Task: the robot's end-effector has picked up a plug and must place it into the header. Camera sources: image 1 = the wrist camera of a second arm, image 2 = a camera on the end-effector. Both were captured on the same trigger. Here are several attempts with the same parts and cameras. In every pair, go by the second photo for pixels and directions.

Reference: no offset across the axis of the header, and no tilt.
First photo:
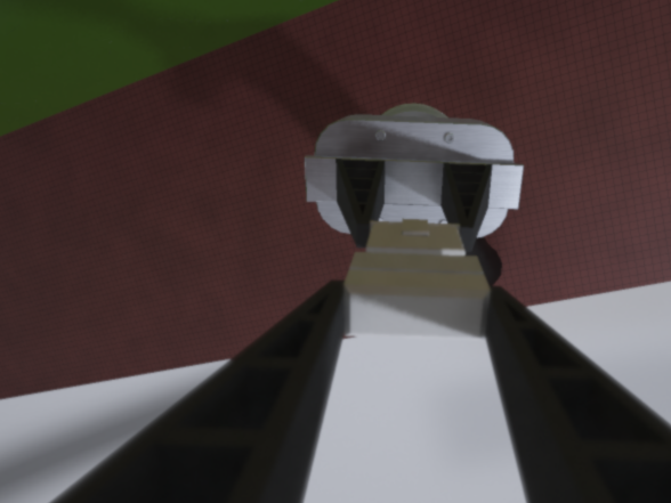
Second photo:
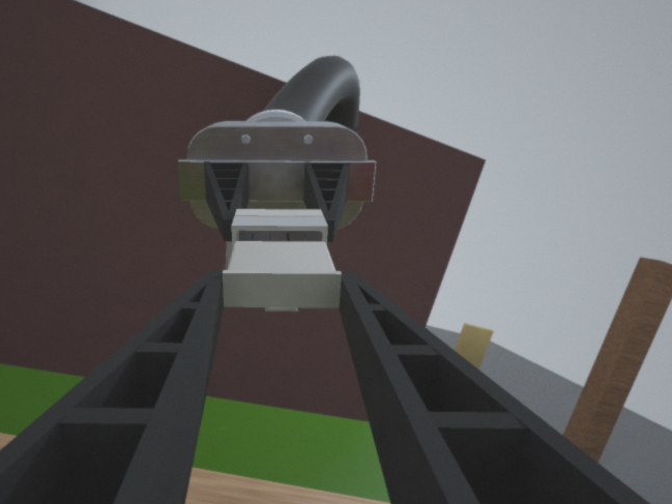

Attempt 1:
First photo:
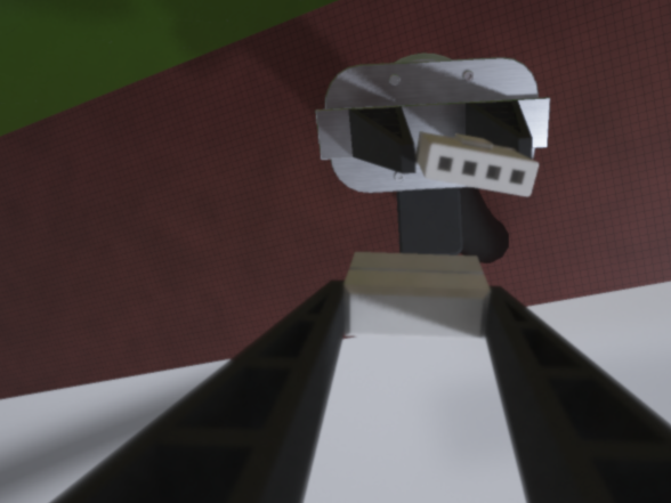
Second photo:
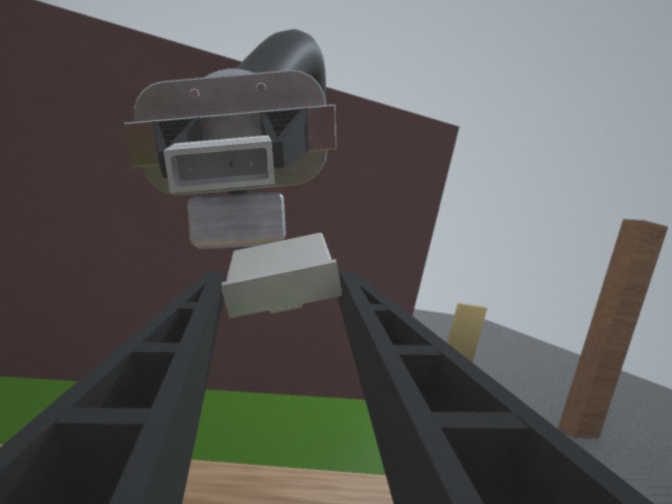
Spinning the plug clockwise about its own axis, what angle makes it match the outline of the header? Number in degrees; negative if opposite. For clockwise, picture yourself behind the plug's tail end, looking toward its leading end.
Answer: 8

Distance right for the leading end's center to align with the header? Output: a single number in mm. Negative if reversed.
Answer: -17.1

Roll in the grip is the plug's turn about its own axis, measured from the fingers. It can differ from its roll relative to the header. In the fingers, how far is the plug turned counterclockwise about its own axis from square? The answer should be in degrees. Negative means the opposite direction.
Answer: 13

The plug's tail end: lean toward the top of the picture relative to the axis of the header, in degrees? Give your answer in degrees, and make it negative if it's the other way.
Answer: 0

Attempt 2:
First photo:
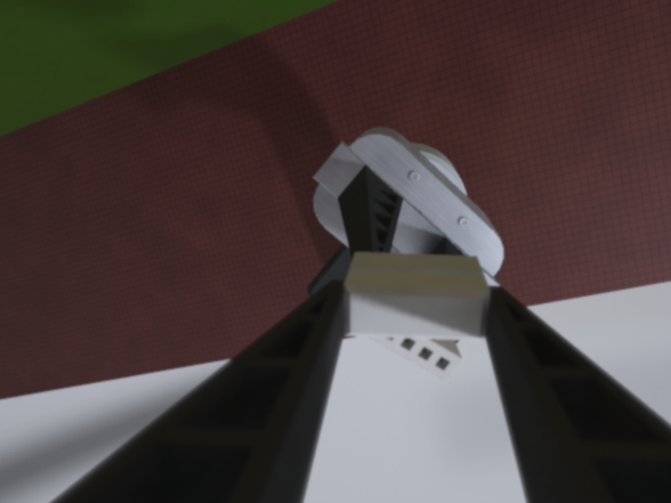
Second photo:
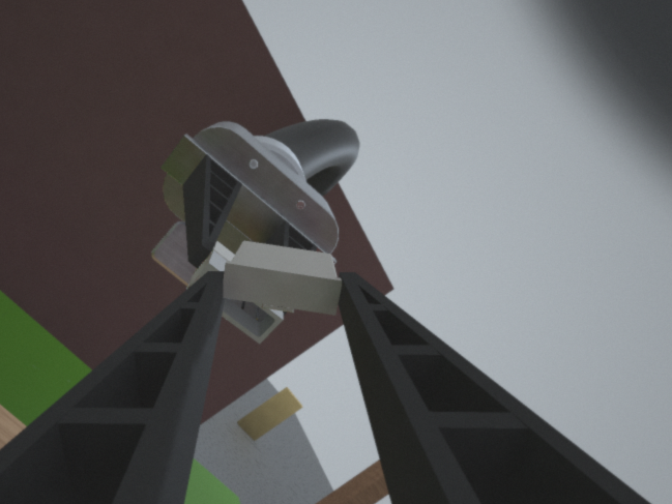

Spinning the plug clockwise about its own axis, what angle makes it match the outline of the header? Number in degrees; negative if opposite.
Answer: 33

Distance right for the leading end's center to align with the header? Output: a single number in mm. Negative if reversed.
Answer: -14.4

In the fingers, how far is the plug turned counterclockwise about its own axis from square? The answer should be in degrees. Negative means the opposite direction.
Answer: -8

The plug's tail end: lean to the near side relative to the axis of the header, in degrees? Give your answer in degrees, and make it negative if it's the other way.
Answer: 4

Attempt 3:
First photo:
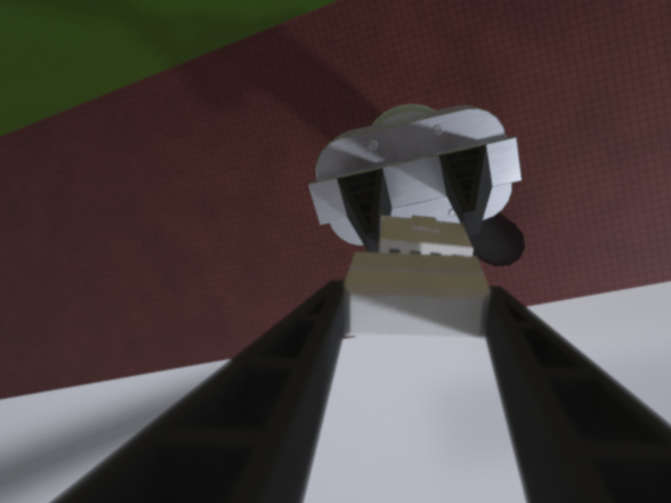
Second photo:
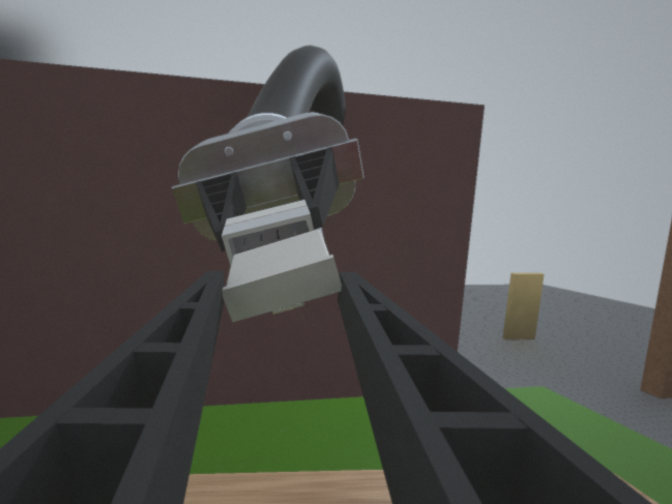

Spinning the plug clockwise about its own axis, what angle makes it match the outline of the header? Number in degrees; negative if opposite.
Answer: 4

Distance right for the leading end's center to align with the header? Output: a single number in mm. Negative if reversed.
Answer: -2.9

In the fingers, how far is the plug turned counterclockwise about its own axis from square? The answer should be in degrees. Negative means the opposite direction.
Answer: 18

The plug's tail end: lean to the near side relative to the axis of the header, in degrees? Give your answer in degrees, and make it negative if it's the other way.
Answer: 0

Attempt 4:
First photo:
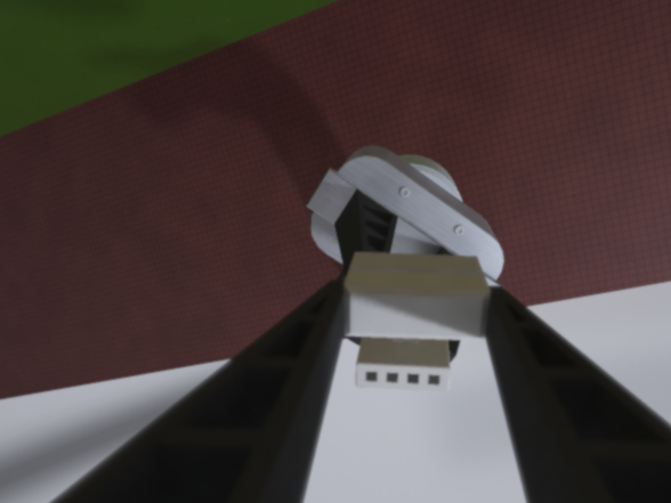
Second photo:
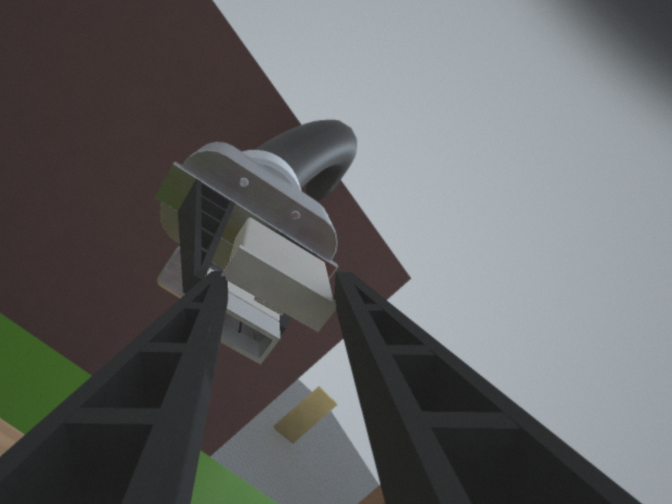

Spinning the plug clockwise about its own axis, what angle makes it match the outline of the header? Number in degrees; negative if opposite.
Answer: 1

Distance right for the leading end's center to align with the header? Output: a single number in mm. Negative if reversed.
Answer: -13.0

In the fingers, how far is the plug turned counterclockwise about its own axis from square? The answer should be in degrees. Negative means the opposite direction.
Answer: -32

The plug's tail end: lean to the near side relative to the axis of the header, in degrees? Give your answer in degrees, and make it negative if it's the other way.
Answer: -3
